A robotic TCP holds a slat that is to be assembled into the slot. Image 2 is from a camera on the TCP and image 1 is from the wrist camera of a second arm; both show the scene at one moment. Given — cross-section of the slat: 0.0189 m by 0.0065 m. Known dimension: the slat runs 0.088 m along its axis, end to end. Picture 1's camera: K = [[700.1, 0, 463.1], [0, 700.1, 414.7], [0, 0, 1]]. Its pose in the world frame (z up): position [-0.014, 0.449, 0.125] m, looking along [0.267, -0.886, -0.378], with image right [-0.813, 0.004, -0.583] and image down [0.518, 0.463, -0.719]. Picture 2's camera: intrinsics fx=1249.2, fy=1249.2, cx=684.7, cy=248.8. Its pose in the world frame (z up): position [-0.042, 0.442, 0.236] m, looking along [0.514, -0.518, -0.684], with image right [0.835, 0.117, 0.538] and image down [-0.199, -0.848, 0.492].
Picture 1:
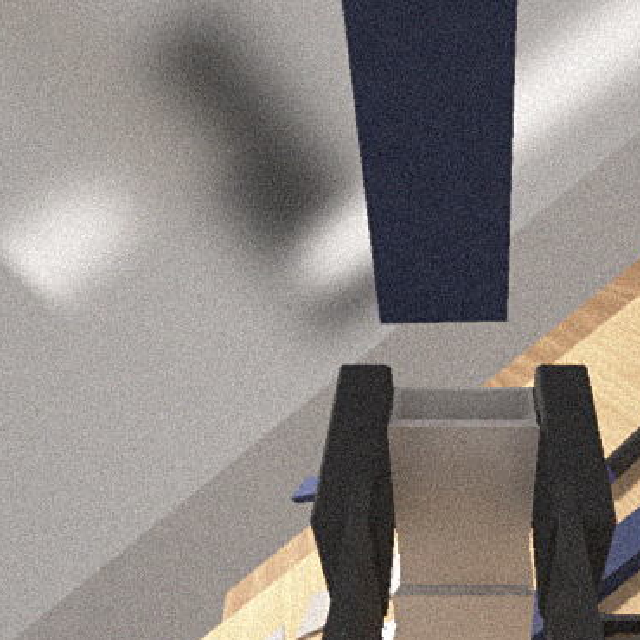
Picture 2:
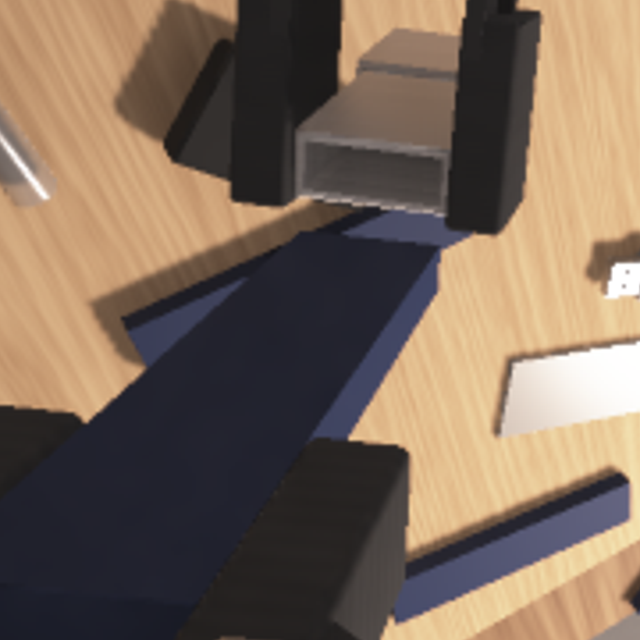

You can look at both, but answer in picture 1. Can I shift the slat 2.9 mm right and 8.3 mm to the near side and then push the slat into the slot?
Not yet. Swing the slat's tail end 5° to the far side, pivoting on its tip. Then make that move, and push it straight in.
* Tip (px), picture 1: (443, 311)
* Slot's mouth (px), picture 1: (463, 404)
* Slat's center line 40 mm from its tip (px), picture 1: (431, 14)
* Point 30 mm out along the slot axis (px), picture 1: (463, 213)
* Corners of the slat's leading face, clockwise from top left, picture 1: (382, 300), (504, 297), (507, 322), (379, 325)
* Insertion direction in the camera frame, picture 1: [0.00, 0.79, 0.61]
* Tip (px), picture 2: (370, 260)
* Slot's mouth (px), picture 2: (372, 174)
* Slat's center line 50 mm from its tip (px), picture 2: (246, 408)
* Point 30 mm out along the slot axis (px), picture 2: (307, 251)
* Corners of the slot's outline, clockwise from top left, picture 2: (303, 140), (443, 158), (440, 207), (302, 189)
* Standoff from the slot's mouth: 11.5 mm
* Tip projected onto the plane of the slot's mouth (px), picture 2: (391, 230)
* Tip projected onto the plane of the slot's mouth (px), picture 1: (444, 374)
